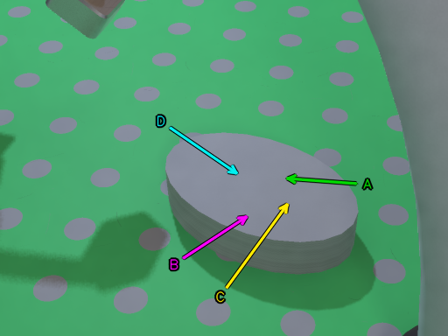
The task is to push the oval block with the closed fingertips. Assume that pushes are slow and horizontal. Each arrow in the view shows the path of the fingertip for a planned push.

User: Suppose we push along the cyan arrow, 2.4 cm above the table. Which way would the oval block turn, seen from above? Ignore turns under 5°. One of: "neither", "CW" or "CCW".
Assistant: neither
